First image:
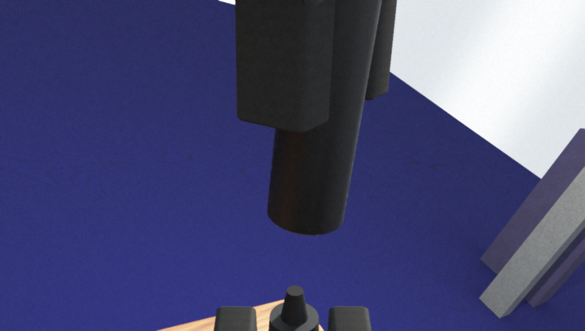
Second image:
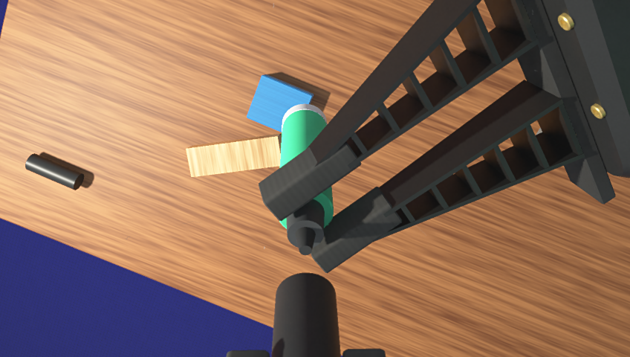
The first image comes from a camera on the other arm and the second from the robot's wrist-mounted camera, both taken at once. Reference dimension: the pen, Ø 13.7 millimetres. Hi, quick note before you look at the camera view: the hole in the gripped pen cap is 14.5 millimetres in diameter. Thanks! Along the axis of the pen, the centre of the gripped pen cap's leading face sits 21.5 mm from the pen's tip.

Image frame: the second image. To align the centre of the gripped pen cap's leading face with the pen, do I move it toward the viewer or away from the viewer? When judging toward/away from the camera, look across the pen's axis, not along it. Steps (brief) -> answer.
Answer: The second image: leading end at (305, 295), pen at (305, 250)
The first image: leading end at (305, 214), pen at (295, 290)
Let g be the gap along the axis, d the offset away from the second image's camera, and s the offset to the right in the second image
s ≈ 0.0 mm
In the second image it looks 12.8 mm out along the axis: 0.66 g + 0.75 d = 12.8
In the first image it looks 1.7 mm across the axis (right is positive): -0.85 d - 0.52 s = 1.7
Solving: g = 21.7 mm, d = -2.0 mm
Answer: Away

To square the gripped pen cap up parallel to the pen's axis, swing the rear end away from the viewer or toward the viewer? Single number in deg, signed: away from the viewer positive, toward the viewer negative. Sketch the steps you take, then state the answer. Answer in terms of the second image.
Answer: If it were straight, the gripped pen cap would be seen about 46° from end-on
It's seen about 41° from end-on
Its rear end leans 46 - 41 = 5° toward the viewer, so its leading end points away from the viewer
Answer: 5
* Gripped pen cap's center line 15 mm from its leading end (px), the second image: (306, 334)
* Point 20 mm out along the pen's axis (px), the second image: (305, 296)
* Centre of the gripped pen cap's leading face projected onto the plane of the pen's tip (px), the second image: (305, 245)
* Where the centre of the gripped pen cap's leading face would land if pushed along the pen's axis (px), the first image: (301, 293)

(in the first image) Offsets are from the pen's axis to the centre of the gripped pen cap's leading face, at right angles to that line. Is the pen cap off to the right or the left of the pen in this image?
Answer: The right

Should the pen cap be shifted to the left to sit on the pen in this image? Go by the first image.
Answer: Yes

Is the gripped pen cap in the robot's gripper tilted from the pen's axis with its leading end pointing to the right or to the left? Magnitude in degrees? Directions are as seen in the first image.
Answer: 5 degrees left

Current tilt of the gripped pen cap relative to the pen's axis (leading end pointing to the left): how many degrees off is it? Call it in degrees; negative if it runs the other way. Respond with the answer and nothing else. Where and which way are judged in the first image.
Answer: 5
